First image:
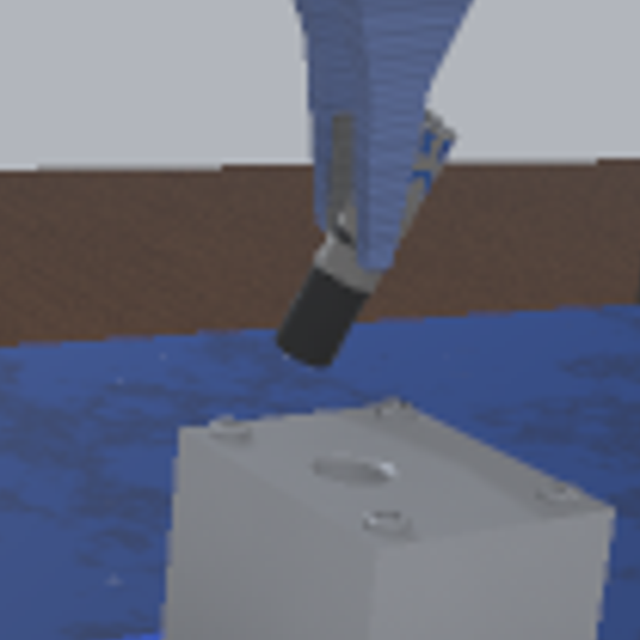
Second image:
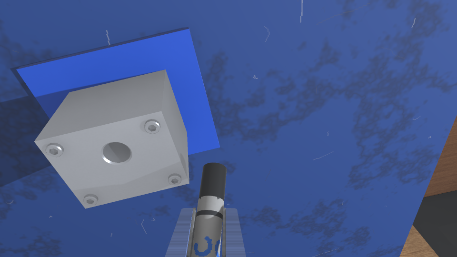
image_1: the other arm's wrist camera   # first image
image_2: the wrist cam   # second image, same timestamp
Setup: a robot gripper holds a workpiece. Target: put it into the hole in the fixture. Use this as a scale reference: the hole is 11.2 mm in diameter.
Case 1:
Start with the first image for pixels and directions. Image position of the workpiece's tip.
(301, 353)
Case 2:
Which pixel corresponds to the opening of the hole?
(353, 469)
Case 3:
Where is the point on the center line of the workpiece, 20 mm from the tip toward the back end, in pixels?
(358, 249)
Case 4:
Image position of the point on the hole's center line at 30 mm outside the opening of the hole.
(375, 270)
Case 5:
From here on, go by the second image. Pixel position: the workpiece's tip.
(214, 167)
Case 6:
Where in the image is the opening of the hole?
(116, 153)
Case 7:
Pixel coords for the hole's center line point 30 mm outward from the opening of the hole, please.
(100, 211)
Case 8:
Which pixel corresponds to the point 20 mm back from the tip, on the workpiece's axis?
(209, 212)
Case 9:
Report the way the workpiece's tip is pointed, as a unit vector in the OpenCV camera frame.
[0.07, -0.79, 0.61]
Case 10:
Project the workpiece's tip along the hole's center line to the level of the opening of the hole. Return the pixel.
(213, 160)
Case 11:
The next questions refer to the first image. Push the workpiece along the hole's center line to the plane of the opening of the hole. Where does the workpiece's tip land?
(298, 383)
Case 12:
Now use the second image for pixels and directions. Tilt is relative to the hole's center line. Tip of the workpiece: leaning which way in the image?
Right
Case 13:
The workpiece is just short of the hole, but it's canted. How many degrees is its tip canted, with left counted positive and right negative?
-9.1°
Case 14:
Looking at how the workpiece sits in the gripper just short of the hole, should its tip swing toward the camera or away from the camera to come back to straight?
Its tip should swing 20.1° away from the camera.
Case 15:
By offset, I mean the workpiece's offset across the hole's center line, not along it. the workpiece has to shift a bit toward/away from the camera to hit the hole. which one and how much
toward, 2.2 mm
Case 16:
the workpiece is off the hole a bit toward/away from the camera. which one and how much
away, 2.2 mm
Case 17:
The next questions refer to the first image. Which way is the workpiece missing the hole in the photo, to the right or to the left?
It's missing it to the left.
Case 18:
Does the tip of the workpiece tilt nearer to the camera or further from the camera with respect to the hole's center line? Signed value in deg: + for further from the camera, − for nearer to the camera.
+3.4
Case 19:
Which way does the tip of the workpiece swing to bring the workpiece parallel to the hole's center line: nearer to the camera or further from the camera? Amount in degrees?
3.4° nearer
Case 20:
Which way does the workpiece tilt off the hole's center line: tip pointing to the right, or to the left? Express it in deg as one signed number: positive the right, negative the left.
-21.7
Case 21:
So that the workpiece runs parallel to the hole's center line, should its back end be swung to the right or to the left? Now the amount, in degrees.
21.7° left
